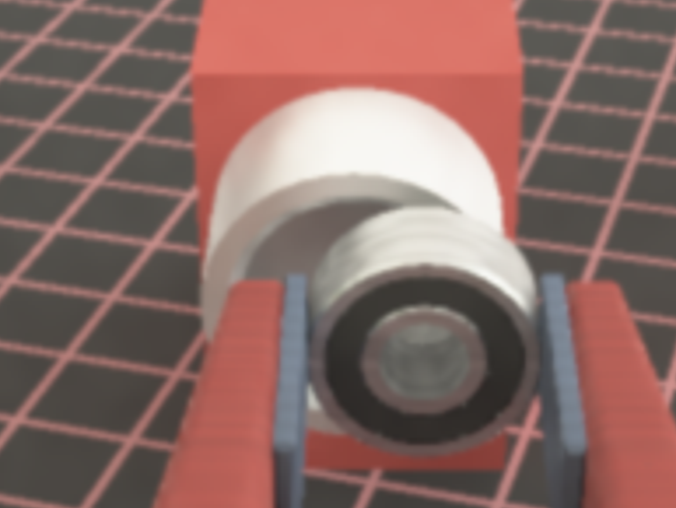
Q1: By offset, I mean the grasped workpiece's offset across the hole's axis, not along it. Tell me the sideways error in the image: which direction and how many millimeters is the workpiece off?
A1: Right, 5.9 mm
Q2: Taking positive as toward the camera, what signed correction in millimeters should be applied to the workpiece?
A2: -1.7 mm
